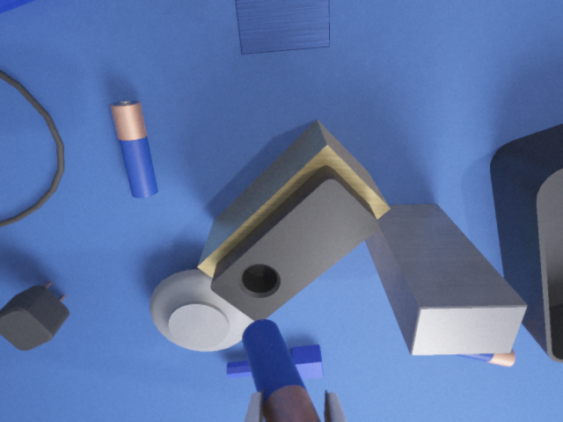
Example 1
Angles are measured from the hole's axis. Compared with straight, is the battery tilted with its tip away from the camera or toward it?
It's tilted with its tip away from the camera.
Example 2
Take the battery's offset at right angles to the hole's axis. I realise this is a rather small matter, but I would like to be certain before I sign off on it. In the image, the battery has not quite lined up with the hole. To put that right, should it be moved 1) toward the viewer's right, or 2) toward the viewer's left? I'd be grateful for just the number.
2
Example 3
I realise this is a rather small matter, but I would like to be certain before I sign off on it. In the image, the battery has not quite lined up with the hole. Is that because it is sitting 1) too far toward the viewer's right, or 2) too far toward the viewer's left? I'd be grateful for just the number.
1
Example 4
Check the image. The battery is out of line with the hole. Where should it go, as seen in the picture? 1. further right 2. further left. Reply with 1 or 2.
2
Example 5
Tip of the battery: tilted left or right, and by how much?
Left by 15.6°
